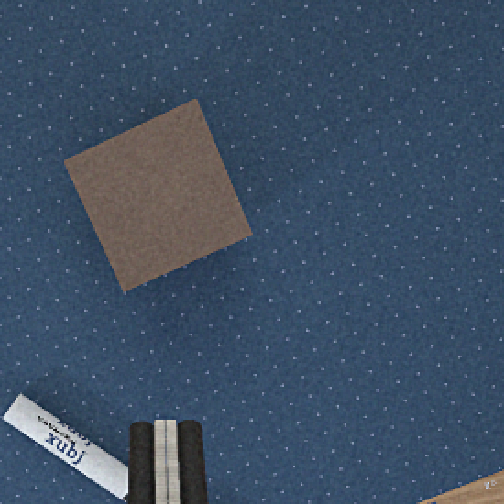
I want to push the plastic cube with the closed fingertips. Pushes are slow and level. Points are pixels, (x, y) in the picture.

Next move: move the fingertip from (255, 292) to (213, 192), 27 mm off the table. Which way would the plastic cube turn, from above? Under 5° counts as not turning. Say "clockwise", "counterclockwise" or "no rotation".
counterclockwise
